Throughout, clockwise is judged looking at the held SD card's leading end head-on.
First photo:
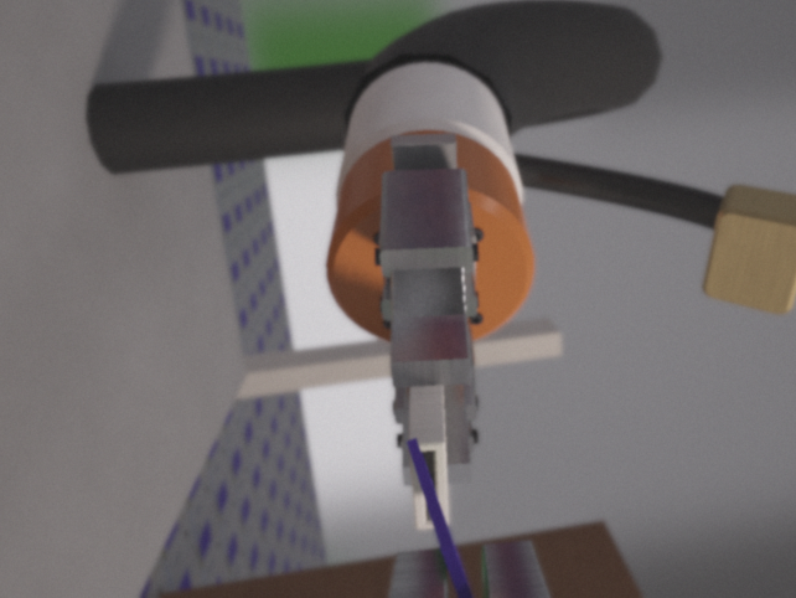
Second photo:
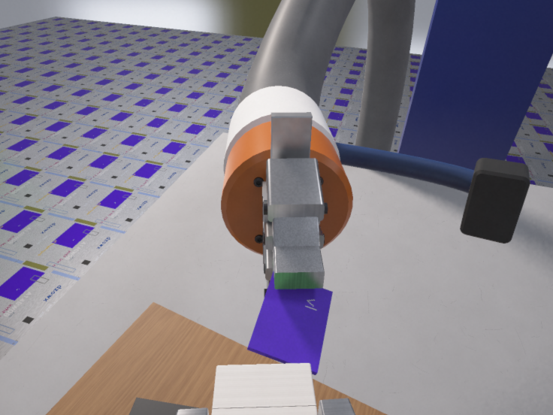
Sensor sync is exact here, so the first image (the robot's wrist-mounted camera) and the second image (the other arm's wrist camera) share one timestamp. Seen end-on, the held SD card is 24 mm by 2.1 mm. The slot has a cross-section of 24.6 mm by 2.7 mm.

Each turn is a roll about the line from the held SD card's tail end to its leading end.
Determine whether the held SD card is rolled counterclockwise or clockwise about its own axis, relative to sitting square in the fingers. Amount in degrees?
14.3° clockwise
